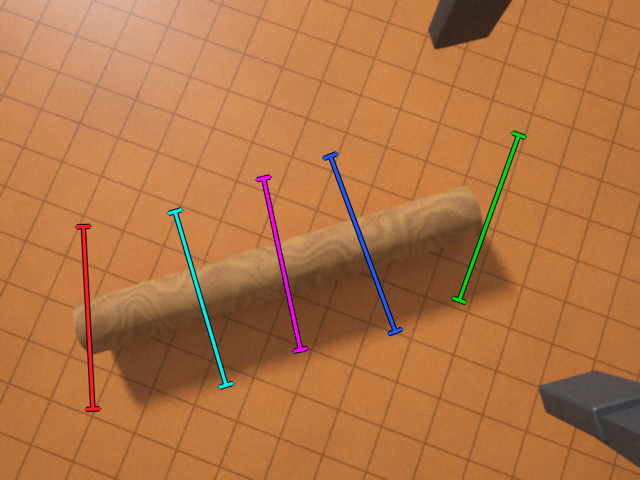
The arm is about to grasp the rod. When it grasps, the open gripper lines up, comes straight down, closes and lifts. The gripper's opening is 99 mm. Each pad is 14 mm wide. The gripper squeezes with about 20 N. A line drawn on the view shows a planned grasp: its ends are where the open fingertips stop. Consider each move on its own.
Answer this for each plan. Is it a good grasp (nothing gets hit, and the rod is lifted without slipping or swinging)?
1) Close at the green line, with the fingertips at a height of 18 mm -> No.
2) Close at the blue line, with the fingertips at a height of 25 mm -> No.
